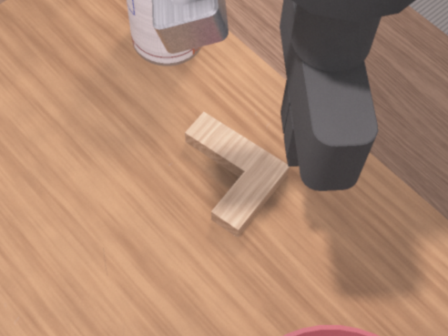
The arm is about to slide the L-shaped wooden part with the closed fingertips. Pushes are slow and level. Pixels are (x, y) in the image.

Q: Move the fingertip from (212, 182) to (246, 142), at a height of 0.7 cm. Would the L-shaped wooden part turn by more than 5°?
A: Yes
